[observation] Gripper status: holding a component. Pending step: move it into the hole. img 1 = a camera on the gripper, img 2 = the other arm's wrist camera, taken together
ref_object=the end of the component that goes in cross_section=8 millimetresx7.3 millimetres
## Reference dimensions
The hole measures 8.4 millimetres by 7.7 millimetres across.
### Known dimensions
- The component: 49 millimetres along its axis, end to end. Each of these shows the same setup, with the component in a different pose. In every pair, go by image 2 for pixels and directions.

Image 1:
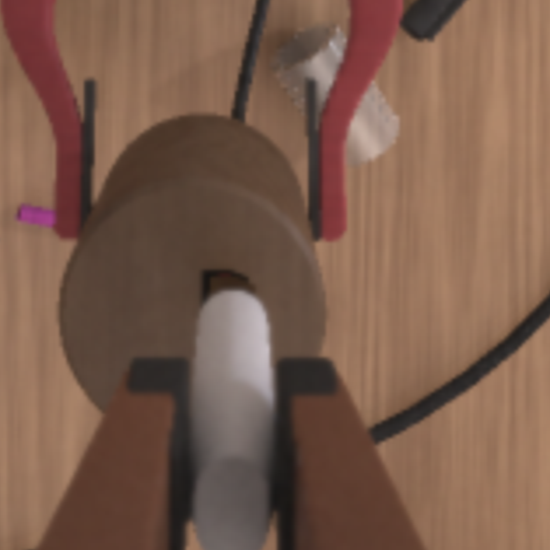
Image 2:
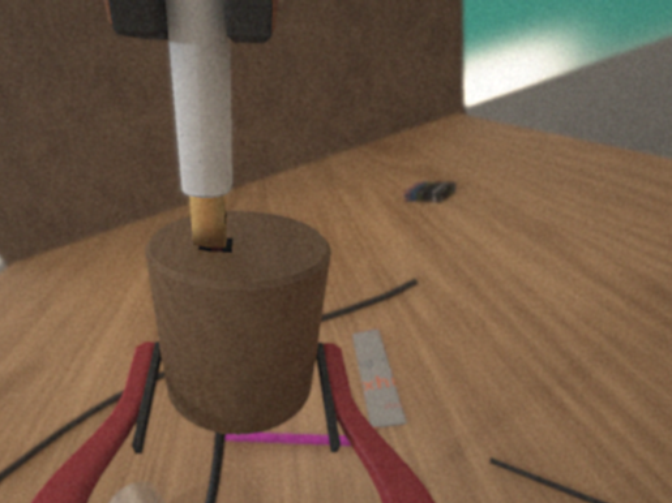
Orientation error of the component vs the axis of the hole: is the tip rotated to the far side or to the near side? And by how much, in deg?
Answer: 0.0 deg

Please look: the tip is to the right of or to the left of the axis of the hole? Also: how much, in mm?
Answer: left, 1 mm

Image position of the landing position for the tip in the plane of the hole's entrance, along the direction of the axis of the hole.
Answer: (210, 243)

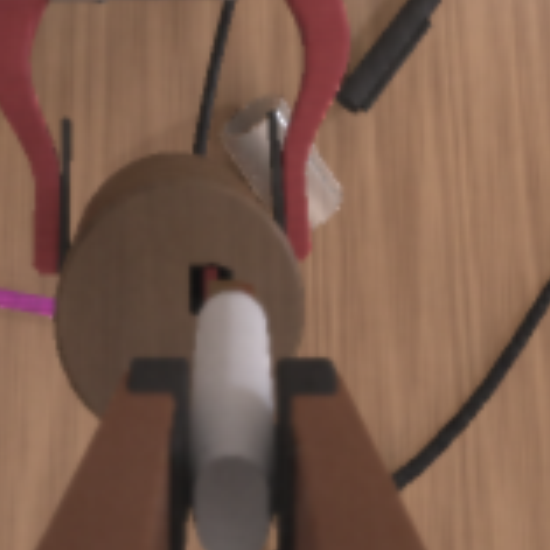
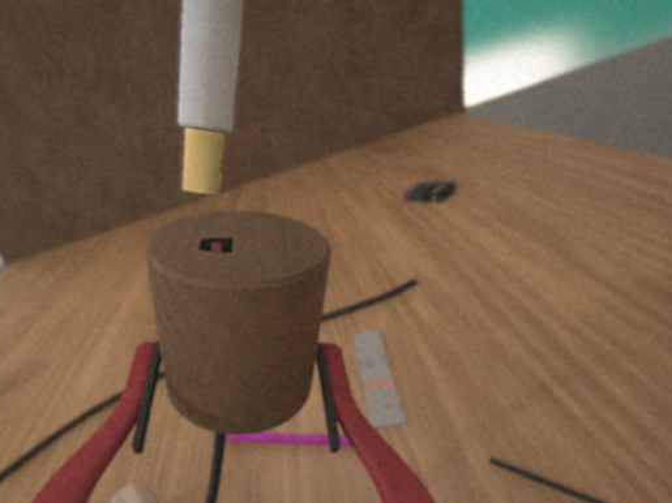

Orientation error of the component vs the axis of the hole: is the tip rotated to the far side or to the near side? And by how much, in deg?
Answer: near side, 8.6 deg

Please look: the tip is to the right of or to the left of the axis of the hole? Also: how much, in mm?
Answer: left, 3 mm

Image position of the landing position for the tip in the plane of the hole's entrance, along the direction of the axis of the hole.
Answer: (205, 245)

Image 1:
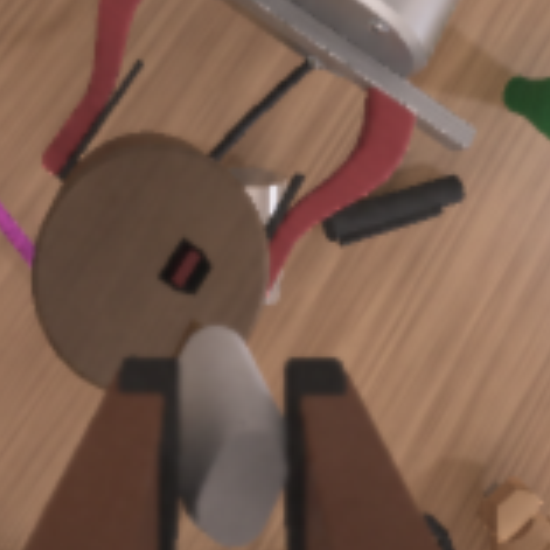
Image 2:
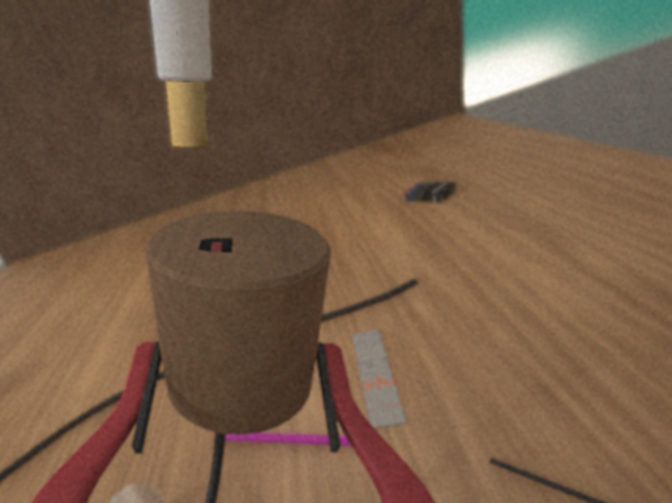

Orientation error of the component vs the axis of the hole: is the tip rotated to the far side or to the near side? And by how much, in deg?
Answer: 0.0 deg

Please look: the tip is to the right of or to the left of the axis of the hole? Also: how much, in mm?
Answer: left, 4 mm

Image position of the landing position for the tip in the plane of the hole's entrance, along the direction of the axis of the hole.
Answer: (196, 232)

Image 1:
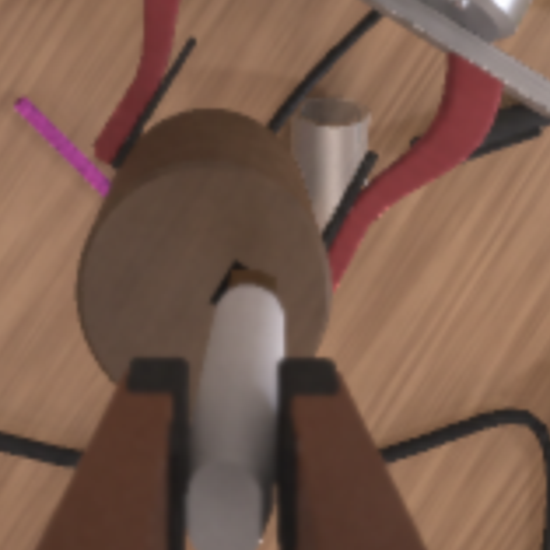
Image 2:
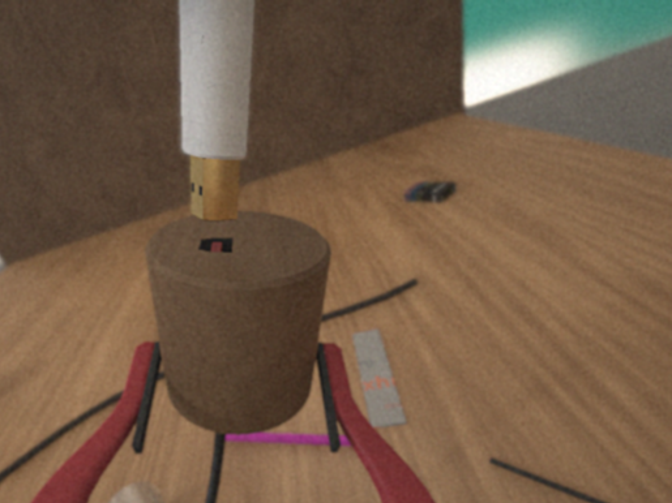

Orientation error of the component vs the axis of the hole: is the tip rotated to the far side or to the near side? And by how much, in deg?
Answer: near side, 5.9 deg

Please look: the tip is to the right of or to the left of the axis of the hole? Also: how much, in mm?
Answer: 0 mm

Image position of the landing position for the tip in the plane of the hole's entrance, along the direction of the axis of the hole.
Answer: (214, 251)
